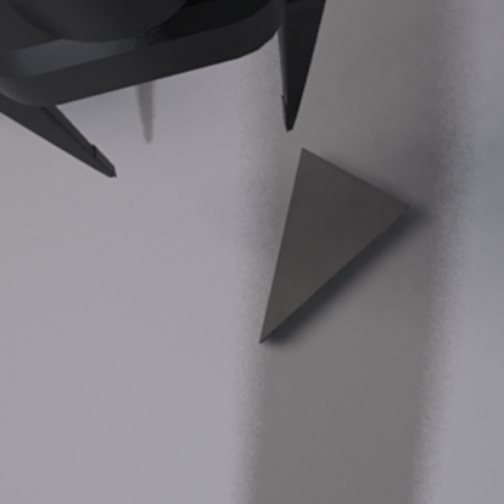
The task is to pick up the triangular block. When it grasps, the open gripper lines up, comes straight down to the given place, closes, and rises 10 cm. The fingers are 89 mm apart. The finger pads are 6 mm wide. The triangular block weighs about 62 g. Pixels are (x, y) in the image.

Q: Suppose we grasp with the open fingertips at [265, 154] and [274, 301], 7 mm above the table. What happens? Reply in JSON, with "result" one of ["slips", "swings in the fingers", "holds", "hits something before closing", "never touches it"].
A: {"result": "hits something before closing"}
